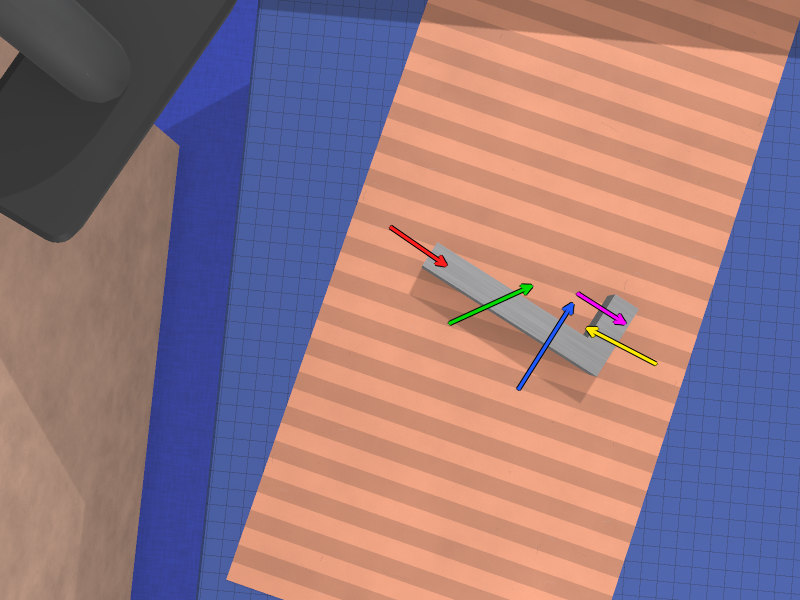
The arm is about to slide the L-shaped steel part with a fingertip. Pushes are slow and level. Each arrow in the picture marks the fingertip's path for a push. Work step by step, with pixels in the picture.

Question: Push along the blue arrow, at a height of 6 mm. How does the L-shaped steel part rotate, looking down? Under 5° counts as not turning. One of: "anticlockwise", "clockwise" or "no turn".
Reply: Center of mass: (533, 312)
Path: (518, 388) to (571, 304)
Looking along the push, its line passes 18 mm right of the center of mass.
Pushing on the right turns it counterclockwise.
Answer: anticlockwise
